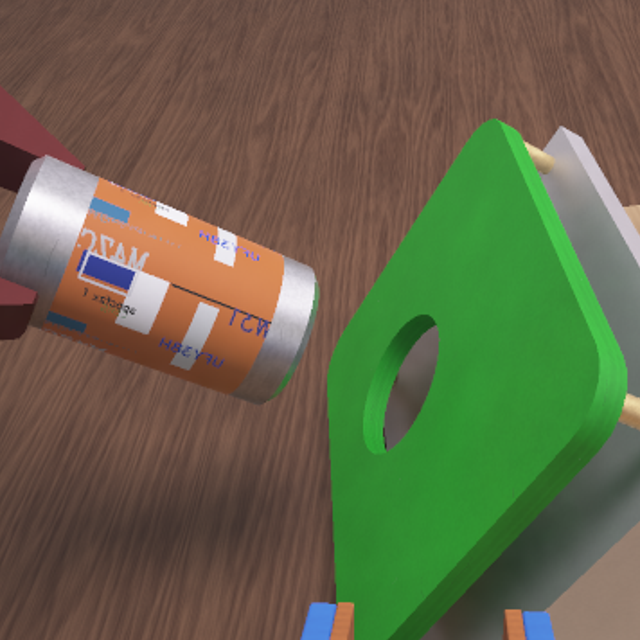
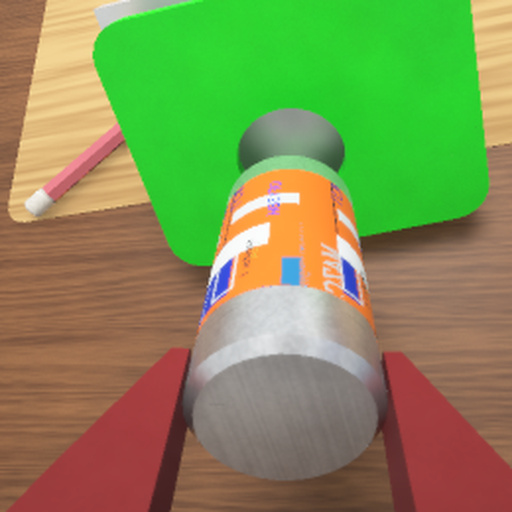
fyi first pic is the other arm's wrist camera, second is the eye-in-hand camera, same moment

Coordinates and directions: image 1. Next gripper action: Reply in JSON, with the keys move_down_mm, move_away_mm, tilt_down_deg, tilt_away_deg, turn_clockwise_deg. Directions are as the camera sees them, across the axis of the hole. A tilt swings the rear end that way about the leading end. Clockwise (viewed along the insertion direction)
{"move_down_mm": 0.4, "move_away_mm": 0.8, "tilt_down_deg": 0, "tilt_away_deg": 0, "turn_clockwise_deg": 0}
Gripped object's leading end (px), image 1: (289, 338)
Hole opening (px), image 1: (399, 383)
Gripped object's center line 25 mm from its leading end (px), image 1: (187, 298)
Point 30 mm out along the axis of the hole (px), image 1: (288, 339)
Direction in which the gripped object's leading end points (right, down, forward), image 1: [0.86, 0.33, 0.38]
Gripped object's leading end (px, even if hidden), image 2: (290, 206)
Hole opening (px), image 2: (291, 159)
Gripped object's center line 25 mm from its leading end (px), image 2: (288, 265)
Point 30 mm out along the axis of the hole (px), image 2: (289, 209)
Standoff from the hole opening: 30.0 mm
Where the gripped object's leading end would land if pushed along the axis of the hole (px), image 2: (292, 156)
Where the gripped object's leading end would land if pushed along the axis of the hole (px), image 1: (400, 382)
